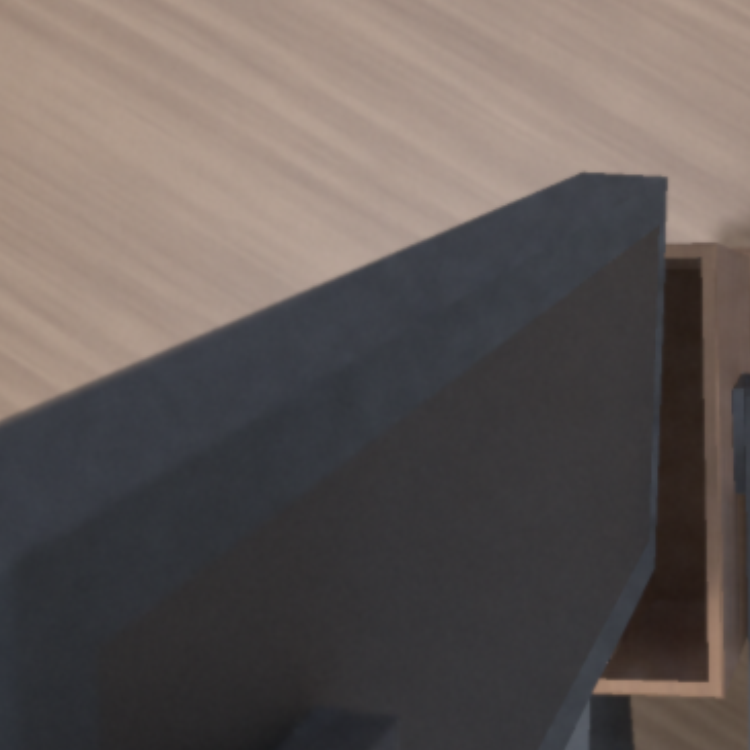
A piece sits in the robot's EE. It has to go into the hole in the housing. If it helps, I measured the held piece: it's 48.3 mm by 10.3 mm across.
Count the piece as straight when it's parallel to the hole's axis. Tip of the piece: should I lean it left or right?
Left.

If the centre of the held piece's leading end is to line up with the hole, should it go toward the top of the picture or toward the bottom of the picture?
down

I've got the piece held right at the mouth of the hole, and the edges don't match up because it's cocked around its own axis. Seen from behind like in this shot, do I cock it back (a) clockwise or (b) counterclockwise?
b

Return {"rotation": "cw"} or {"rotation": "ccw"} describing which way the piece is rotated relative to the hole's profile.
{"rotation": "cw"}

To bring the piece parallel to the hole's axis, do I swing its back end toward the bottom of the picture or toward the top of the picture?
up
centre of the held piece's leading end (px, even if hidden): (620, 372)
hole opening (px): (649, 467)
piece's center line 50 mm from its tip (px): (492, 517)
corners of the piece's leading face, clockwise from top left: (588, 176), (663, 180), (651, 561), (579, 553)
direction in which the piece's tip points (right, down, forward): [0.19, -0.14, 0.97]
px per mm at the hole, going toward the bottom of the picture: 8.1
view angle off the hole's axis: 11.3°

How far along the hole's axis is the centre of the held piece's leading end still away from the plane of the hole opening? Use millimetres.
Can't tell exactly from nearly end-on: roughly 1 to 19 mm. A side view would help.
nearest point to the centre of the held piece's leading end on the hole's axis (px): (641, 473)
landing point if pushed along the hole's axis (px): (629, 369)
